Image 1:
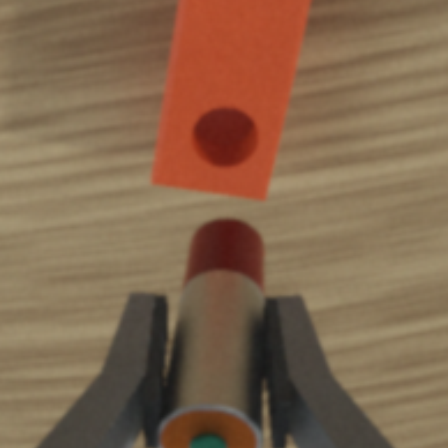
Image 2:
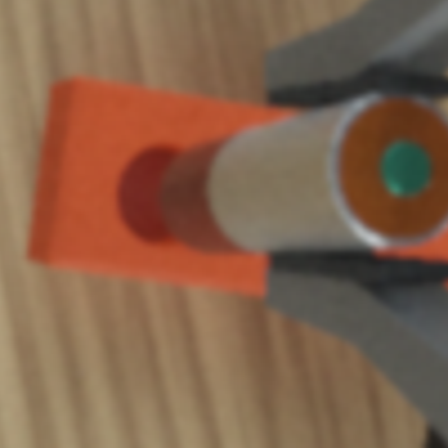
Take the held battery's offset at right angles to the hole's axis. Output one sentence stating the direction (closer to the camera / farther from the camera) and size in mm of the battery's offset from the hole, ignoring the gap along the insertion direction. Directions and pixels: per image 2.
The battery is 5.1 mm closer to the camera.
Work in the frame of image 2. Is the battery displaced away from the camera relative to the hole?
No
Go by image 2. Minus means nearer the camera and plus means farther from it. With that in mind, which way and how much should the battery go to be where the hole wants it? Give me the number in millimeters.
+5.1 mm
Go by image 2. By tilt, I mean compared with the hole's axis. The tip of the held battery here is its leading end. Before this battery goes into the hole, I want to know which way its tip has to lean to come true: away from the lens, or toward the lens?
Away from the lens
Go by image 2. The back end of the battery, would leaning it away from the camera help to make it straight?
No
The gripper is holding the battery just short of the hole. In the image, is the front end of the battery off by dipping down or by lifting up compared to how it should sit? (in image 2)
down
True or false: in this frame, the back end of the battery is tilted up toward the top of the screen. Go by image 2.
True
